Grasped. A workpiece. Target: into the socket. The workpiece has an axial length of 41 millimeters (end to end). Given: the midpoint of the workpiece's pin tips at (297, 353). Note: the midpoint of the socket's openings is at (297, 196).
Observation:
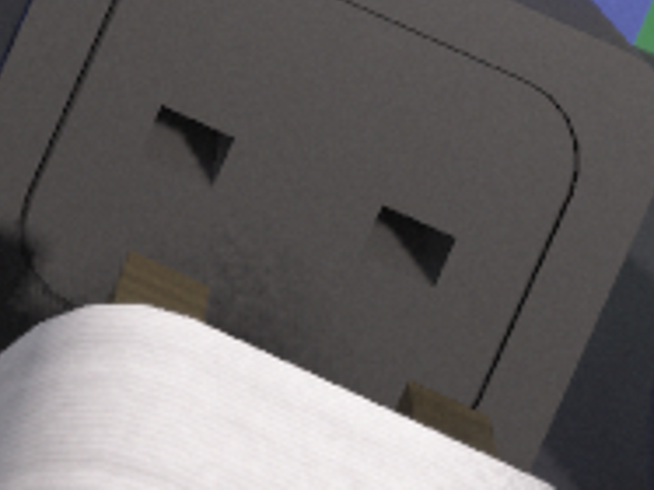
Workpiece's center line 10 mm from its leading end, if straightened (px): (299, 437)
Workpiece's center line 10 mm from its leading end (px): (295, 440)

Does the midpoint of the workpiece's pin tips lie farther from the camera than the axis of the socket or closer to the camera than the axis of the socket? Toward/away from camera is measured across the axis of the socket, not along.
Farther

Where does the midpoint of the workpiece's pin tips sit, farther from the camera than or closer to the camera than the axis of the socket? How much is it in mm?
1.2 mm farther
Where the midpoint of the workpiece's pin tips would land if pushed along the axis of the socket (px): (294, 209)
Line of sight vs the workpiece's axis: 29°

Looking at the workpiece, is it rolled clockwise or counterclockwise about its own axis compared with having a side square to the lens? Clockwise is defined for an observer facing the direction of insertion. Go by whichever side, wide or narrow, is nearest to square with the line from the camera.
Clockwise

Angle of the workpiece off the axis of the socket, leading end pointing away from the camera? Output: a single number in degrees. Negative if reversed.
-1

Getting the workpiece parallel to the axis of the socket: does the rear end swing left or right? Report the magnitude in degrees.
1° right
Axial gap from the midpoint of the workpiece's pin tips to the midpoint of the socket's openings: 24.2 mm
